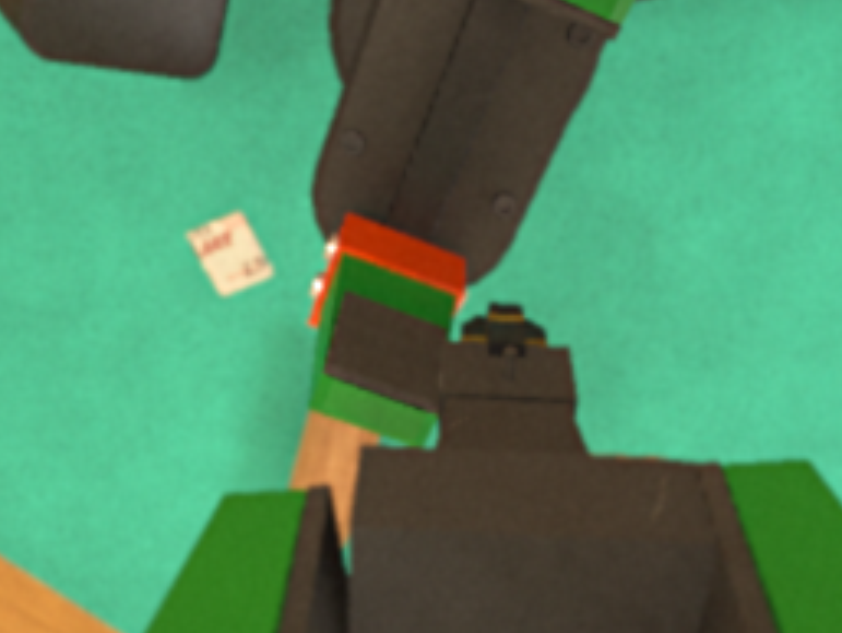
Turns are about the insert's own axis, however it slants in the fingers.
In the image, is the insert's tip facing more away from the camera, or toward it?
Away
